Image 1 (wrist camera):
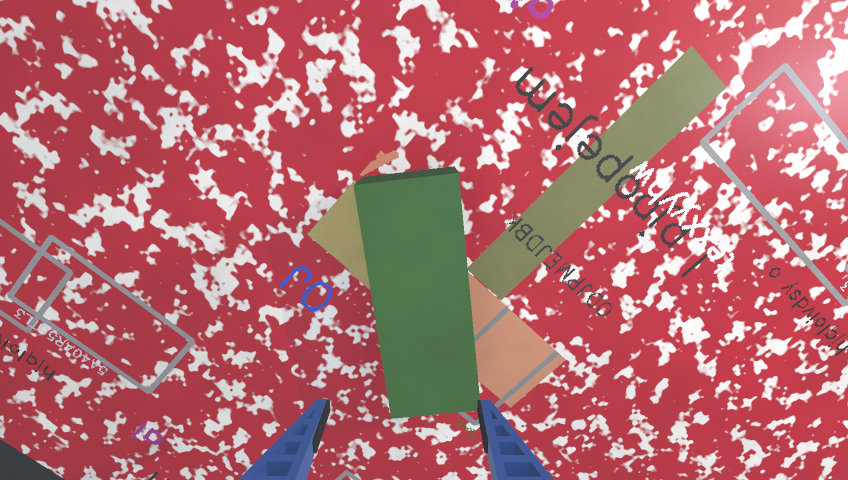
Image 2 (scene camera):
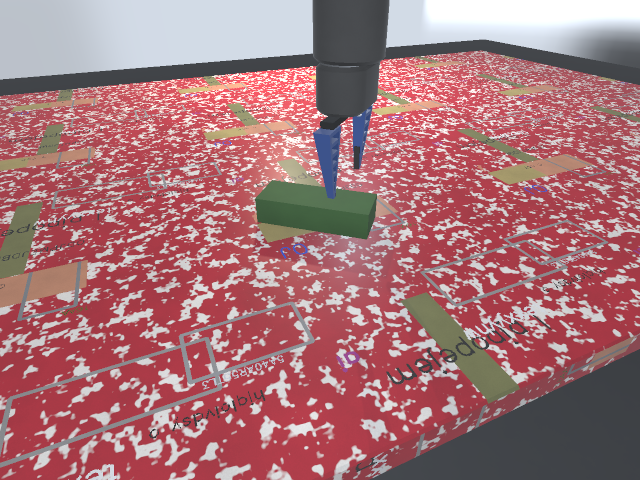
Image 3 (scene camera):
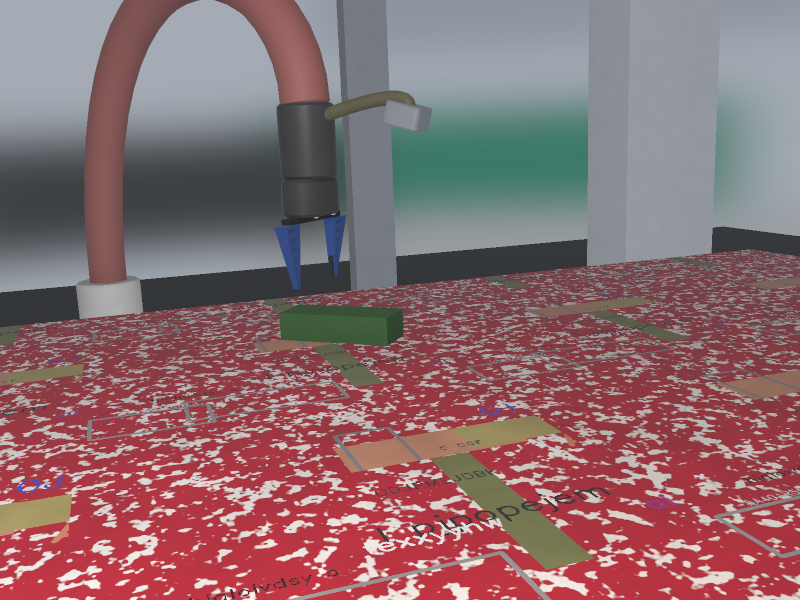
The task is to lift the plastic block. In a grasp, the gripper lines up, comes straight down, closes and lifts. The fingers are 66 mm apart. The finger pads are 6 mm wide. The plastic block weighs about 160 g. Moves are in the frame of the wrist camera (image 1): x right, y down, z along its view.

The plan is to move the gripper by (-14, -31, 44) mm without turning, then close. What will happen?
A finger hits the plastic block on the way in.

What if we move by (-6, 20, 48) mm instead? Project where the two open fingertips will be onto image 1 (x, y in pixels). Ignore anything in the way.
(338, 406) and (455, 406)

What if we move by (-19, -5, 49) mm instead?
(316, 361) and (433, 362)

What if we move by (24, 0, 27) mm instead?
(388, 384) and (517, 384)
